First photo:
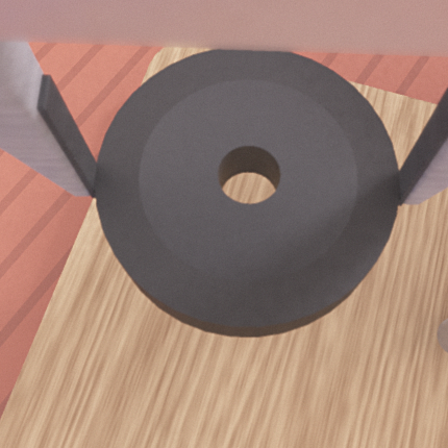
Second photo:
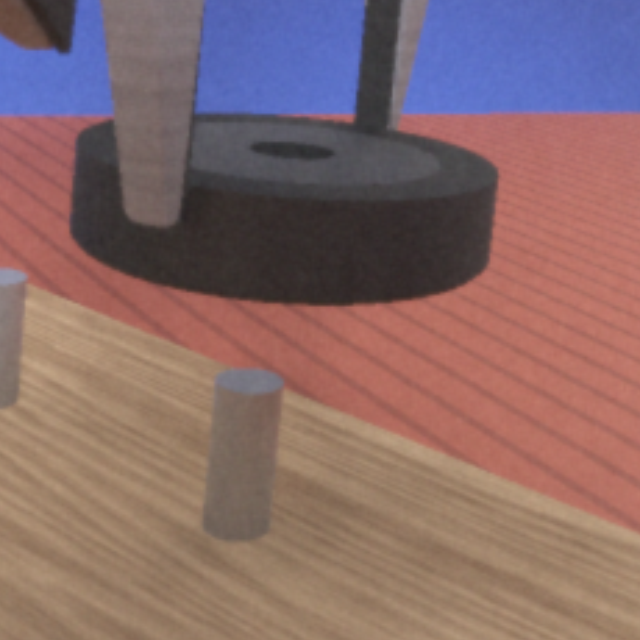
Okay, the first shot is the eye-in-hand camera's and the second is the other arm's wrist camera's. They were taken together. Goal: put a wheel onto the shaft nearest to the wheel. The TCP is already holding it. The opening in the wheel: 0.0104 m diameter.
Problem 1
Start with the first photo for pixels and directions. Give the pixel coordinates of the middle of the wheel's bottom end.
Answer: (248, 198)
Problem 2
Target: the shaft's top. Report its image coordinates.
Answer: (235, 250)
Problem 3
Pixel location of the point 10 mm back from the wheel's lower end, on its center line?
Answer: (249, 177)
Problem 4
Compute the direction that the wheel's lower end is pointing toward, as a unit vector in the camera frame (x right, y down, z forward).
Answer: [-0.05, 0.36, 0.93]
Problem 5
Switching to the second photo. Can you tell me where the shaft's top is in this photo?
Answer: (249, 380)
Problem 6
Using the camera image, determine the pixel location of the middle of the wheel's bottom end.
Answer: (283, 242)
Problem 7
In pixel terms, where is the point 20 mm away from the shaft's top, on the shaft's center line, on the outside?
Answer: (263, 226)
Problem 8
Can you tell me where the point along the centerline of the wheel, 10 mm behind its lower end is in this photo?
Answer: (291, 161)
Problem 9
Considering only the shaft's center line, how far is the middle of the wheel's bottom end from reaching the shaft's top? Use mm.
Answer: 19.3 mm
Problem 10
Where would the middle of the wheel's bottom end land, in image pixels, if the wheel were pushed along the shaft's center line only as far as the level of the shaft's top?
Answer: (269, 394)
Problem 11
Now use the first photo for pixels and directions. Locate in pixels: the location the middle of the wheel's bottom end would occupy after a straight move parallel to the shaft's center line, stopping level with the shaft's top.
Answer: (247, 231)
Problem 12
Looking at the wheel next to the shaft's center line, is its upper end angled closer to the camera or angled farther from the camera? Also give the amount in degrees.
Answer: 0°
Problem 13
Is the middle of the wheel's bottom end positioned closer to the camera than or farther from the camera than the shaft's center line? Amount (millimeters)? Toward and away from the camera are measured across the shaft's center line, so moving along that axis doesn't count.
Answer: farther, 4.1 mm
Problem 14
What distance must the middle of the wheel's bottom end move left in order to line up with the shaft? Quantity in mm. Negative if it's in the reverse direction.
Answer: 2.6
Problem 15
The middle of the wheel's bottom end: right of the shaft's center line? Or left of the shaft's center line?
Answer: right
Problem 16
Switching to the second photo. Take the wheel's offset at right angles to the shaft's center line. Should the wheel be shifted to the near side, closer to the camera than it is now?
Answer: No
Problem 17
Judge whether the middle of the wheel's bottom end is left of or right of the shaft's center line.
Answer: right
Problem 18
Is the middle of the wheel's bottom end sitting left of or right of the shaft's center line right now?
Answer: right
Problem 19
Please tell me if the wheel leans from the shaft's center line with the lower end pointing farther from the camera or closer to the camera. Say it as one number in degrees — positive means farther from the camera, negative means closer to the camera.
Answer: 0
